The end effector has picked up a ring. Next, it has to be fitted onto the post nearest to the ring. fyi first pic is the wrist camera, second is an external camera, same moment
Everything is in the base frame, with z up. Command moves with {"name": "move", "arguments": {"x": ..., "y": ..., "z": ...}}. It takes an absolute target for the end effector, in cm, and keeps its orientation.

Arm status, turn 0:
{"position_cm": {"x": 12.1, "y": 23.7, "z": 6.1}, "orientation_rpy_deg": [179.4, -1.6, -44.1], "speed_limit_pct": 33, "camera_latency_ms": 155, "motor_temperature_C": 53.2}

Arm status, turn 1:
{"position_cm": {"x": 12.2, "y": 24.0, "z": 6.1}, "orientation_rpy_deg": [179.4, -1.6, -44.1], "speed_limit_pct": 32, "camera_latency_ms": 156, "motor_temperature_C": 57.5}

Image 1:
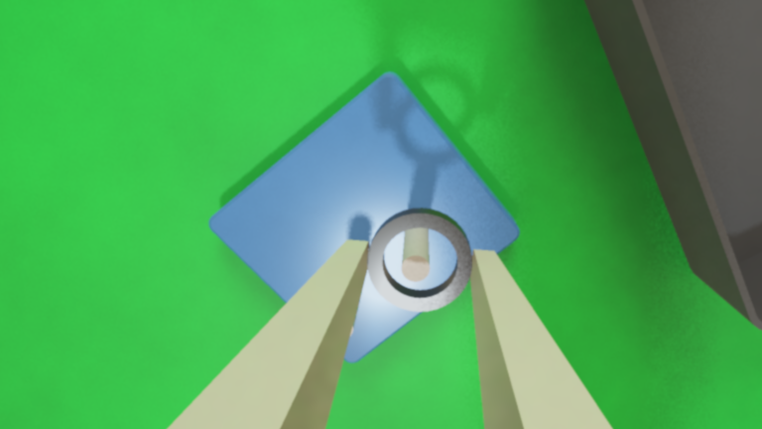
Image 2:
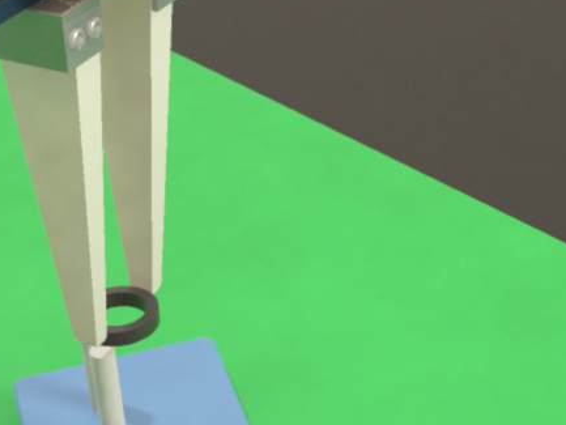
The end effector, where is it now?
{"x": 12.2, "y": 24.0, "z": 6.1}

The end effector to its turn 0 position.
{"name": "move", "arguments": {"x": 12.1, "y": 23.7, "z": 6.1}}

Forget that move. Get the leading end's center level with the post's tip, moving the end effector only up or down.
{"name": "move", "arguments": {"x": 12.2, "y": 24.0, "z": 4.7}}
